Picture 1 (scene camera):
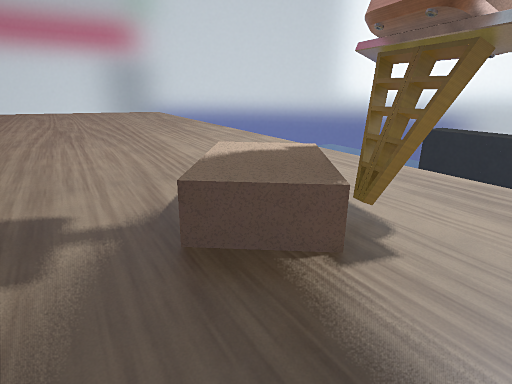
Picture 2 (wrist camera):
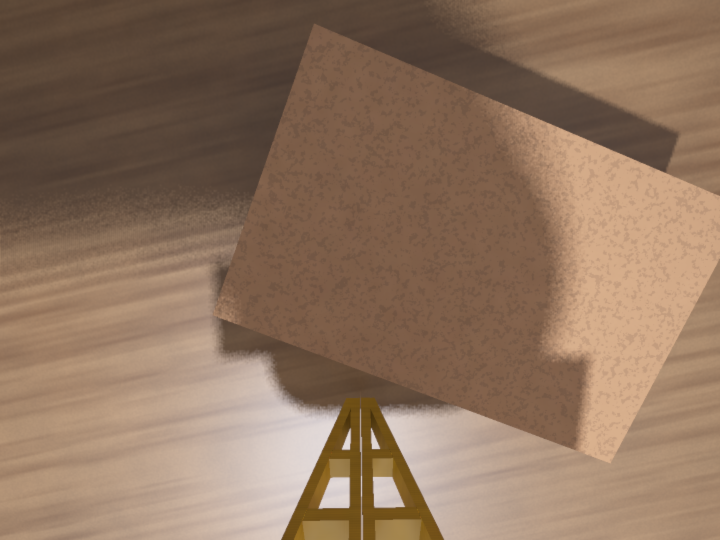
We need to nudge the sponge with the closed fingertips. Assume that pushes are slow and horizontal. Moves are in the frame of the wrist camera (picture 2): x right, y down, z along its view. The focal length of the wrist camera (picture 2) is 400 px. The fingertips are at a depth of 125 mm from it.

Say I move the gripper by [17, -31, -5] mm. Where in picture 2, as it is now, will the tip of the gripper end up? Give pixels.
[416, 309]

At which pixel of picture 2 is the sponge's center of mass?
[459, 255]

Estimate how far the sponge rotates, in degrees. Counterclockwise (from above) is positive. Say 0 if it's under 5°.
0
